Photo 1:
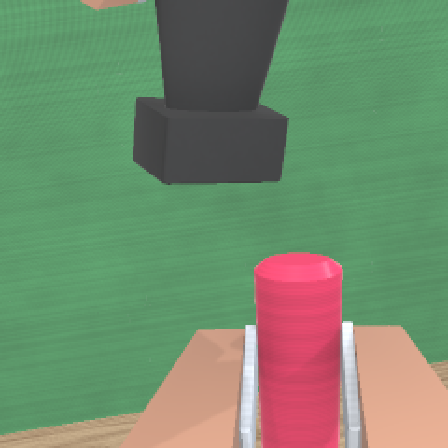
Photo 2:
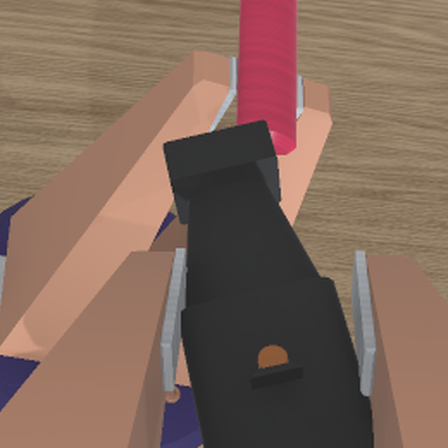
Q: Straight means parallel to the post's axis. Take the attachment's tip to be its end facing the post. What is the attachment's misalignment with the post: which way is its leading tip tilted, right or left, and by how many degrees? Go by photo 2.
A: Left, 12.7 degrees
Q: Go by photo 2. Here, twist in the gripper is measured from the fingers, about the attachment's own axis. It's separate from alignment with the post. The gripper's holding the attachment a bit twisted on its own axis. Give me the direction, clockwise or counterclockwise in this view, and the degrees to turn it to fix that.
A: Clockwise, 4.8°
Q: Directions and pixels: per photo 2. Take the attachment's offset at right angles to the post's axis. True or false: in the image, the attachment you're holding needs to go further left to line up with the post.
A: False
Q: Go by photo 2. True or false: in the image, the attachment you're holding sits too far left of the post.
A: True
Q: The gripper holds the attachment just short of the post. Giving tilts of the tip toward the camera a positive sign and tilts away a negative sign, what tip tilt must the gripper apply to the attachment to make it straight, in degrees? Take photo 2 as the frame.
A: +8.2°
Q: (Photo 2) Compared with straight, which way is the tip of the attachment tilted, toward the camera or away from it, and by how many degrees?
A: Away from the camera, 8.2°
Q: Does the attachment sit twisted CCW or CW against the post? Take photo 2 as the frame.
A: It sits twisted 29.4° CCW.
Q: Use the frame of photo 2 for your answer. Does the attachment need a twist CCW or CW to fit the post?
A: It needs a 29.4° twist CW.
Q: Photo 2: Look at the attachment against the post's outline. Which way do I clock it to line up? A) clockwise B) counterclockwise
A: A
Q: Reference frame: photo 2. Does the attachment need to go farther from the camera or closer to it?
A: Farther from the camera, by 11 mm.
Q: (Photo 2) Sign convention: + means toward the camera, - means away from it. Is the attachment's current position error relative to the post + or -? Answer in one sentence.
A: The error is +.
